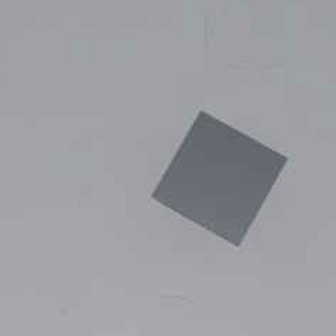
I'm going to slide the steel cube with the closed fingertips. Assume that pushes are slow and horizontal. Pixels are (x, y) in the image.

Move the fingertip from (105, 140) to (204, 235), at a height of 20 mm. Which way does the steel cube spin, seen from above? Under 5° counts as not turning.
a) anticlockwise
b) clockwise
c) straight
a
